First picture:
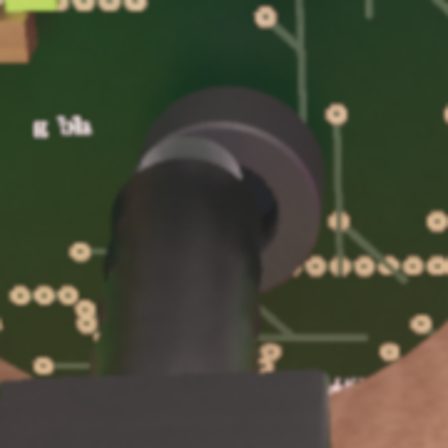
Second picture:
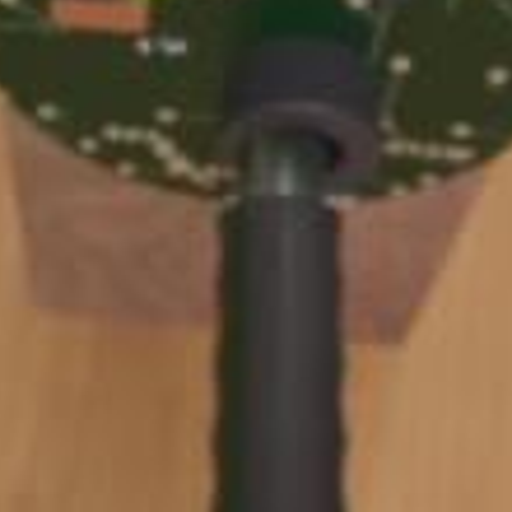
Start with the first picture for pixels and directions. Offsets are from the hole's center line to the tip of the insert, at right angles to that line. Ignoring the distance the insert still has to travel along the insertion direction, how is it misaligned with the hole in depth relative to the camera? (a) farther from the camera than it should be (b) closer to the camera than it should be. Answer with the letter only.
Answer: b
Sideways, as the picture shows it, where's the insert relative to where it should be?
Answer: Too far left
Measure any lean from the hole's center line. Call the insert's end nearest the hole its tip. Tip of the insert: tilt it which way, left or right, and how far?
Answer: 5° to the right
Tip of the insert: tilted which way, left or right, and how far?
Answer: 5° to the left
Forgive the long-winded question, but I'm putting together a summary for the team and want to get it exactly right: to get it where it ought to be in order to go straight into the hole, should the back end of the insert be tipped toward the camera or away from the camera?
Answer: Toward
